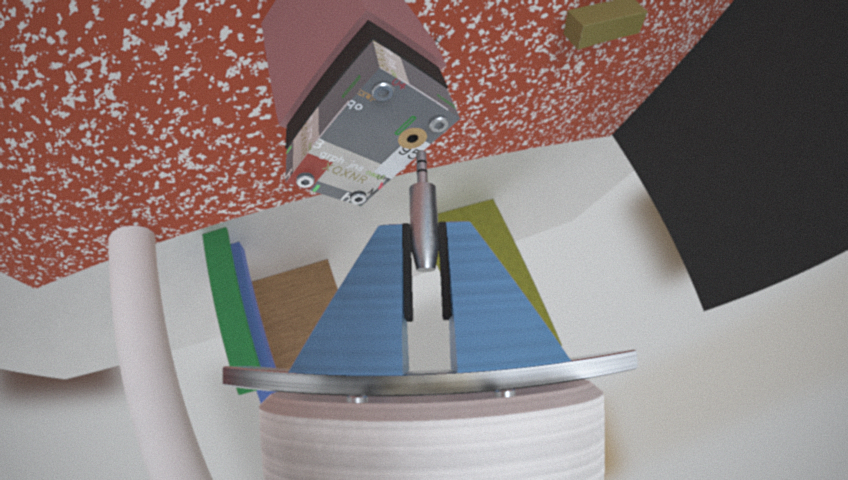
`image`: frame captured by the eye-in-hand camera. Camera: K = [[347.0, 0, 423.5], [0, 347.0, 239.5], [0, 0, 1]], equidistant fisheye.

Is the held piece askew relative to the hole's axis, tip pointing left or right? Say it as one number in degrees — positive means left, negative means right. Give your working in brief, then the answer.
Tip at (421,151)
30 mm back along its center line: (424,235)
If it were straight, that would be at (442,226)
The difference has a component of 20.4 px left
At about 3.38 px/mm, that's 20.4 / 3.38 = 6.0 mm
Its back end leans asin(6.0 / 30) = 12° that way, so its tip points right
=> -12
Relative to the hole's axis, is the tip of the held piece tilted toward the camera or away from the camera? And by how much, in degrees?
Toward, 8°
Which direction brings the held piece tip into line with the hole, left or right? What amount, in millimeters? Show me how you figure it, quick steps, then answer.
Tip at (421,151), hole at (412,138)
Gap along the axis ≈ 5.3 mm
Pushed straight in, it lands at (417,141)
Its miss has a component of 4.4 px right
Scale that way ≈ 2.9 px/mm
Offset = 4.4 / 2.9 = 1.5 mm
=> Left, 1.5 mm
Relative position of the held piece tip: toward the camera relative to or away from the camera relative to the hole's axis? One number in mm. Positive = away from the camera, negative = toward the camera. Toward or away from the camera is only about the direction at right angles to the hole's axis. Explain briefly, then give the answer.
Tip at (421,151), hole at (412,138)
Gap along the axis ≈ 5.3 mm
Pushed straight in, it lands at (417,141)
Its miss has a component of 3.9 px away from the camera
Scale that way ≈ 1.99 px/mm
Offset = 3.9 / 1.99 = 2.0 mm
=> 2.0
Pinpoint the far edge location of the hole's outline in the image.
(413,142)
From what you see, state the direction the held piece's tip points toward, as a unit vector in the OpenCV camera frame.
[-0.04, -0.94, 0.33]
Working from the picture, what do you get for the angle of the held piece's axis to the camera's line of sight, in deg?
56°
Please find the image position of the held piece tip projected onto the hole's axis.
(415,149)
